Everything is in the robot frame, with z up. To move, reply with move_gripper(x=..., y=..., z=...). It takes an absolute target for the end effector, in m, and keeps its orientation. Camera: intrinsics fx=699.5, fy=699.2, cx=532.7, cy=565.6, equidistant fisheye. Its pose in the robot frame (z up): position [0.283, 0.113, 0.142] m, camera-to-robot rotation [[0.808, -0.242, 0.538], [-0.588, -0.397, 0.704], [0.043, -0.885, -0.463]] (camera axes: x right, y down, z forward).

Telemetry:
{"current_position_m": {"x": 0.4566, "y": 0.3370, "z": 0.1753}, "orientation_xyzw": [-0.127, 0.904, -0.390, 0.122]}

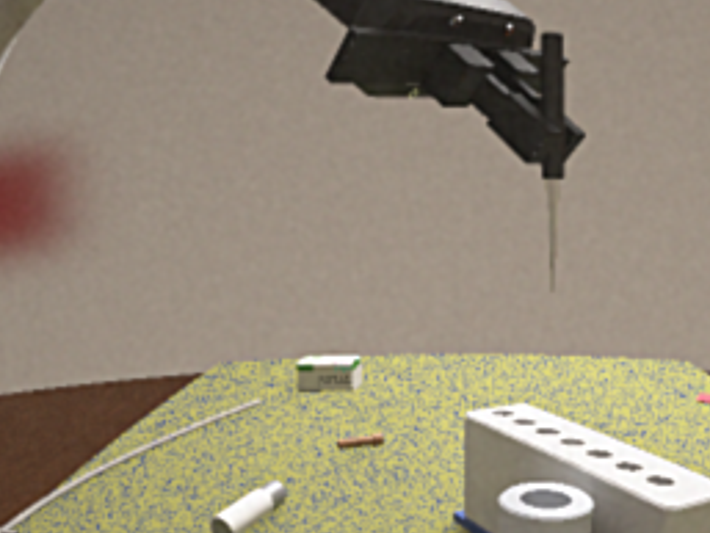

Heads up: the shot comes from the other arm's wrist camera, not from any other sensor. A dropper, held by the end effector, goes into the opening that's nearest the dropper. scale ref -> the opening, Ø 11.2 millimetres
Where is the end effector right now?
{"x": 0.4566, "y": 0.3370, "z": 0.1753}

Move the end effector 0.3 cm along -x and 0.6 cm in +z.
move_gripper(x=0.4536, y=0.3370, z=0.1813)
